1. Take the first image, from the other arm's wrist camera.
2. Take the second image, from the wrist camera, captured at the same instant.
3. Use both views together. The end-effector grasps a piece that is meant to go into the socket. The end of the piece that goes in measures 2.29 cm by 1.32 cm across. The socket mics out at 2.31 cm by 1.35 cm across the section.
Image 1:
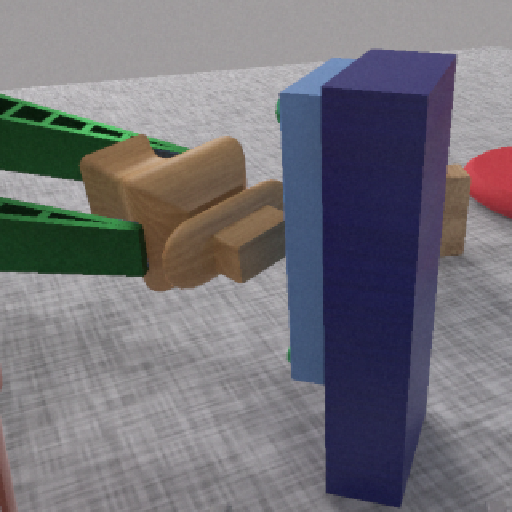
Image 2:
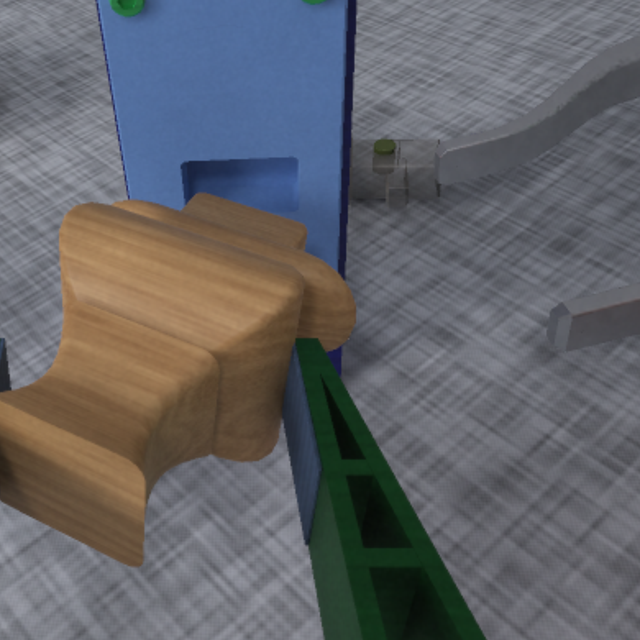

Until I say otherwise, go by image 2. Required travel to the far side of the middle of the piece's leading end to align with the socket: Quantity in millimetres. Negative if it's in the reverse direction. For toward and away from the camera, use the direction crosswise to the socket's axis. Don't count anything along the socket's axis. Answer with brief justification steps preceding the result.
Image 2: leading end at (249, 234), socket at (240, 187)
Image 1: leading end at (267, 249), socket at (309, 245)
Let g be the gap along the axis, d the offset away from image 2's camera, and s the offset to the right in image 2
s ≈ 1.9 mm
In image 2 it looks 8.9 mm out along the axis: 0.59 g + 0.81 d - 0.01 s = 8.9
In image 1 it looks 11.9 mm out along the axis: 0.96 g - 0.14 d + 0.25 s = 11.9
Solving: g = 12.2 mm, d = 2.1 mm
So: -2.1

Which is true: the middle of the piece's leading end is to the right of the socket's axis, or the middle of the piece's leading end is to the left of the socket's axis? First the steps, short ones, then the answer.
Leading end at (249, 234), socket at (240, 187)
Gap along the axis ≈ 12.2 mm
Pushed straight in, it lands at (249, 195)
Its miss has a component of 9.4 px right
Scale that way ≈ 5.02 px/mm
Offset = 9.4 / 5.02 = 1.9 mm
So: Right

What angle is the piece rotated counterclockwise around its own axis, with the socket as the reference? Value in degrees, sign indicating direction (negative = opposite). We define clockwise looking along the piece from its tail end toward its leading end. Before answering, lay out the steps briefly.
Across its leading end, its midline runs from (198, 217) to (302, 251)
Matched to the socket, that would run from (198, 223) to (303, 246)
So it's rolled about 7° clockwise
So: -7

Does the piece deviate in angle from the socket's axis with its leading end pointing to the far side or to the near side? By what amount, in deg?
Far side, 4°

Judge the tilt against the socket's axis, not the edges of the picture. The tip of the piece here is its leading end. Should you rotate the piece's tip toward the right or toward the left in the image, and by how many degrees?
Toward the left, 23°

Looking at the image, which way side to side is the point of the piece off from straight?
Right

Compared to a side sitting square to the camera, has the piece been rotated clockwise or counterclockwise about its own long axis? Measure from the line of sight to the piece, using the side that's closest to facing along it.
Counterclockwise
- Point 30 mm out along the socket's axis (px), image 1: (211, 232)
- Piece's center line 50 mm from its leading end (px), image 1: (152, 193)
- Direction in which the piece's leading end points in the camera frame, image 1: [0.80, 0.40, -0.44]
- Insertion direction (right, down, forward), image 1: [0.97, 0.14, -0.19]
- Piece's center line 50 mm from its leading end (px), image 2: (117, 407)
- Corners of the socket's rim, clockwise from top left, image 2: (180, 161), (299, 156), (299, 211), (186, 215)
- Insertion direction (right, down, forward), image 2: [0.10, -0.66, 0.74]
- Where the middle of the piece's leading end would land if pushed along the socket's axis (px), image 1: (307, 255)

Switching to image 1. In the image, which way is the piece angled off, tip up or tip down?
Tip down

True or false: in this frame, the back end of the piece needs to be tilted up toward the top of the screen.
False
